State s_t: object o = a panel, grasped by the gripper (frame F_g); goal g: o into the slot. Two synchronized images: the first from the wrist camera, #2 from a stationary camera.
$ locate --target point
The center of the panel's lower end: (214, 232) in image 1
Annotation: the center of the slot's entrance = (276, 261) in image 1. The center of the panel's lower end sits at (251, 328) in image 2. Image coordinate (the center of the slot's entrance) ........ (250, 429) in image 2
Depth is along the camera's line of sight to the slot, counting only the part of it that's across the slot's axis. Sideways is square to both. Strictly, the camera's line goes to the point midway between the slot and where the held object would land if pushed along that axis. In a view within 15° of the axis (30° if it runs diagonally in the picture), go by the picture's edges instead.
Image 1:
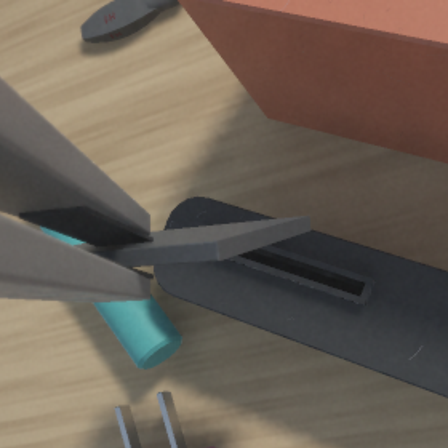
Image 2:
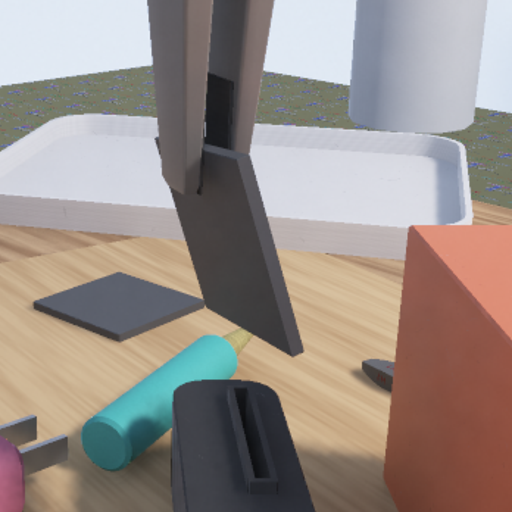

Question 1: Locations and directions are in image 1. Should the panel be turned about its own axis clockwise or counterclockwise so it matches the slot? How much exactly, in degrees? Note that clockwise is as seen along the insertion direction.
21.3° clockwise

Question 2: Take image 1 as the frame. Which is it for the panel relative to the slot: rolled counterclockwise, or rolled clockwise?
Counterclockwise

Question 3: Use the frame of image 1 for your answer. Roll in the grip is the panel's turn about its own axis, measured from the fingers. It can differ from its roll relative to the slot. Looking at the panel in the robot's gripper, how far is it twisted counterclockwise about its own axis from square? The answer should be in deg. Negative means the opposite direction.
-1.0

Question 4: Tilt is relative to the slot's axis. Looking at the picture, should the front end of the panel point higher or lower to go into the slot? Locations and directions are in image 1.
lower

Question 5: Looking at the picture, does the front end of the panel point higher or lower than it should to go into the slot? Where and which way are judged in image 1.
higher

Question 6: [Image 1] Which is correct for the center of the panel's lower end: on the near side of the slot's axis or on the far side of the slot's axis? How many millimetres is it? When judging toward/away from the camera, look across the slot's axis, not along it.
8 mm to the far side

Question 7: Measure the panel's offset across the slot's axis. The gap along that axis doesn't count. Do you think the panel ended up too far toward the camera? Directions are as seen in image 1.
No
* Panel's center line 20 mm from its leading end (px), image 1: (167, 243)
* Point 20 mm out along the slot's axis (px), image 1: (251, 245)
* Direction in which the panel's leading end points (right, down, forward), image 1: [0.47, -0.28, 0.84]
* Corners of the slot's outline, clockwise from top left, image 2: (233, 387), (247, 387), (270, 478), (255, 478)
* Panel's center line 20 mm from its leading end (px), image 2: (226, 243)
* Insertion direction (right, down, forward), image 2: [-0.01, 0.94, 0.34]
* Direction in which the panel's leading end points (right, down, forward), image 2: [0.30, 0.90, 0.32]
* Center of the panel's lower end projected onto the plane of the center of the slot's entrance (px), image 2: (247, 411)
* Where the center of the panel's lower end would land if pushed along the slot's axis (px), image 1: (243, 249)
